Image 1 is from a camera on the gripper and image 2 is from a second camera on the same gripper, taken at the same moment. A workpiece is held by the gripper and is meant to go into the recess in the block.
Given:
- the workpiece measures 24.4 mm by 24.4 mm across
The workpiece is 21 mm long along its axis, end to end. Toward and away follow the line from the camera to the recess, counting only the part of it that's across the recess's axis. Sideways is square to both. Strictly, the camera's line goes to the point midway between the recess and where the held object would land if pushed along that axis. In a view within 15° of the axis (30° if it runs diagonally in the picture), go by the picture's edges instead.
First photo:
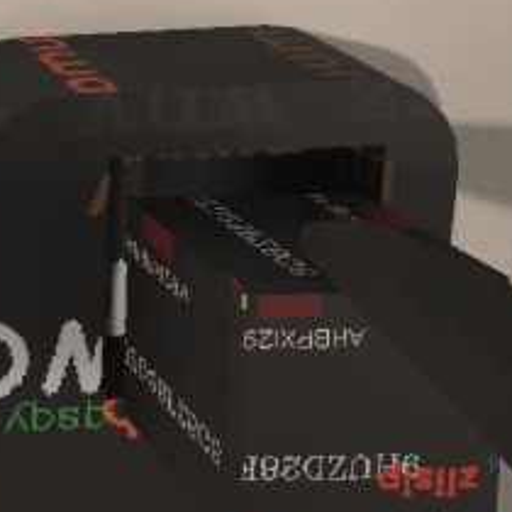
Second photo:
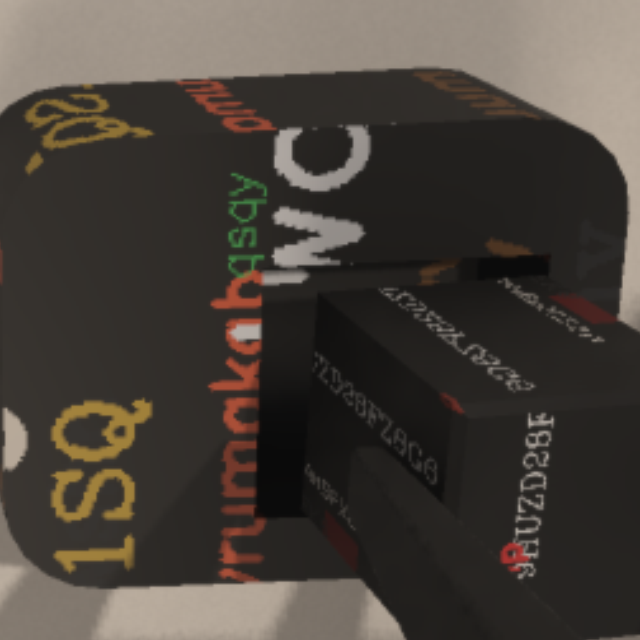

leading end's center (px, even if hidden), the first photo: (235, 301)
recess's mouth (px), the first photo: (239, 275)
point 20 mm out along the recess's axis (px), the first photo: (360, 393)
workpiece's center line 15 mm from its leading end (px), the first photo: (325, 376)
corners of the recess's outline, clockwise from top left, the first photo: (109, 157), (386, 144), (364, 388), (99, 399)
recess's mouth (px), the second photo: (398, 390)
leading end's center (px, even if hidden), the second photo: (416, 388)
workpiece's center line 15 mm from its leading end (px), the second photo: (524, 480)
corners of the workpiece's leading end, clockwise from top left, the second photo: (320, 295), (530, 279), (507, 477), (305, 496)
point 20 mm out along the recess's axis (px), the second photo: (517, 515)
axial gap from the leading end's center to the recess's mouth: 4.1 mm
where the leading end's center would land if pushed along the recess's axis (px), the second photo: (395, 367)
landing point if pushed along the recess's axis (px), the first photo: (214, 280)
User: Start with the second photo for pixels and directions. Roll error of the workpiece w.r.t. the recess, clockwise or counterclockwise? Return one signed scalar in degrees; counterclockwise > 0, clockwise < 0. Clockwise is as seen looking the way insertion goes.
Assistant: -1.7
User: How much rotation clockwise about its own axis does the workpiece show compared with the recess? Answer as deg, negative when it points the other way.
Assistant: +1.7
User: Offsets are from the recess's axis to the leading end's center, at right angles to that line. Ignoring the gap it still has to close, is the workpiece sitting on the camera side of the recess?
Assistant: Yes
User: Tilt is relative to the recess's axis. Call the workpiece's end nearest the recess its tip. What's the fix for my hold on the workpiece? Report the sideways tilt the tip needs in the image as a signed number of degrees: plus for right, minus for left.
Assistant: 4.5°
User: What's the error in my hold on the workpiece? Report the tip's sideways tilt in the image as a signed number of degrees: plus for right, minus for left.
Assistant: -4.5°
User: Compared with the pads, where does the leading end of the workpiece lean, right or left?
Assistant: left
